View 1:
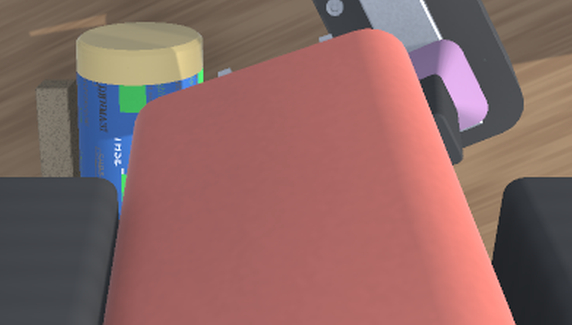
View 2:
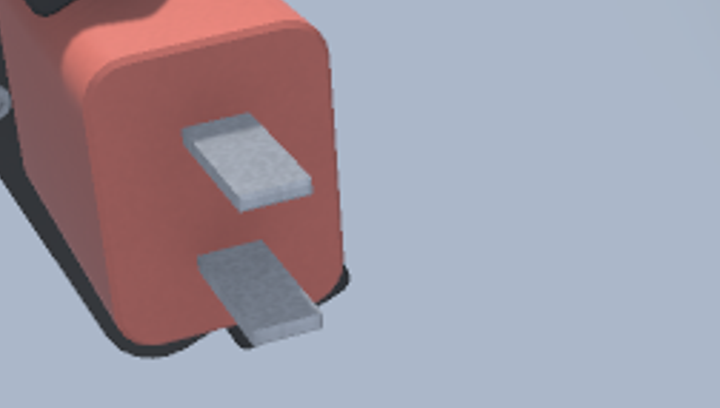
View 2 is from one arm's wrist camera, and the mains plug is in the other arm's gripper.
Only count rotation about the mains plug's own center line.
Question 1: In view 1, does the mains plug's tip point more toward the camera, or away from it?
Away

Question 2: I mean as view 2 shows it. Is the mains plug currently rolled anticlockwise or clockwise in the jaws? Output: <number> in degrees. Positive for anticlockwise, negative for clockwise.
-21.3

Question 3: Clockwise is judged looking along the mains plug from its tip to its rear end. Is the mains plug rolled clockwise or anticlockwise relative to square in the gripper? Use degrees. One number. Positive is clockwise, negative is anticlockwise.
21.3

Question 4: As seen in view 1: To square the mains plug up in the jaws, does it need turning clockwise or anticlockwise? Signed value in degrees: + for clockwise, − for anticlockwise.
21.3
